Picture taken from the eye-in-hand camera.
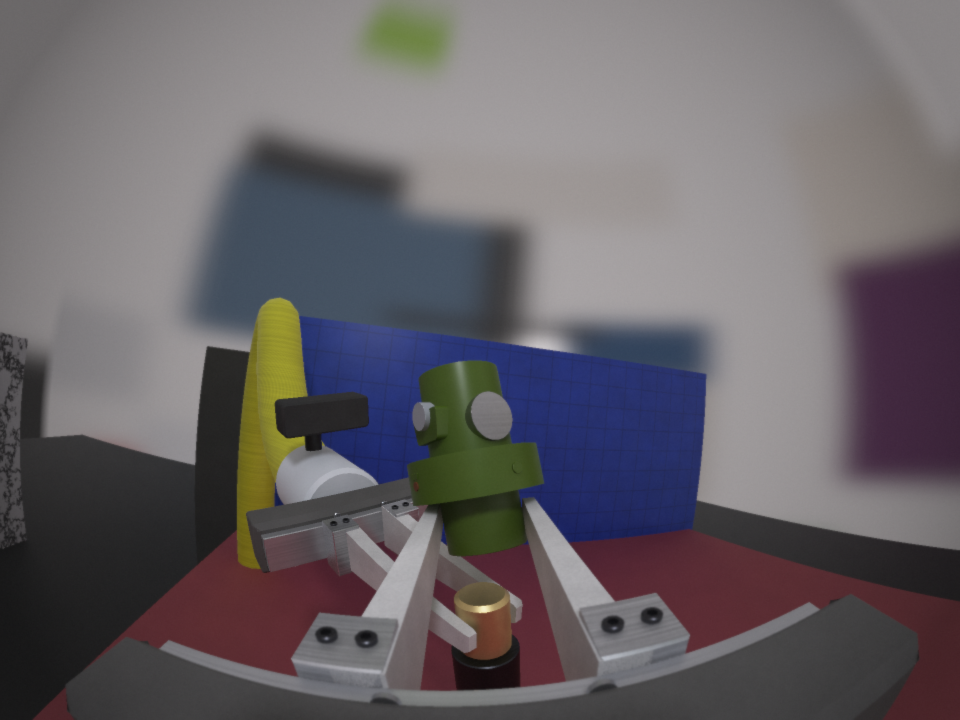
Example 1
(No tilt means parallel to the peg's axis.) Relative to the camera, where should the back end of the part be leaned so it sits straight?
Toward the camera
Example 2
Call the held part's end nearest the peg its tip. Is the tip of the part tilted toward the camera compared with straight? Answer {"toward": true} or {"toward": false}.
{"toward": true}
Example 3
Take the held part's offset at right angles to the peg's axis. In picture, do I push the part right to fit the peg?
No
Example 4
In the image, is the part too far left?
No
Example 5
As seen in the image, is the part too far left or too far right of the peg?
Too far right
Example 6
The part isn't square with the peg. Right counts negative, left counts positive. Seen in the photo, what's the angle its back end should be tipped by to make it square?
-7°
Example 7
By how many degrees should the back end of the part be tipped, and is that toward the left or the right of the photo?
7°, toward the right.
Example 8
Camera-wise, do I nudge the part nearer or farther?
nearer
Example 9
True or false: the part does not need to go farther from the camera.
True
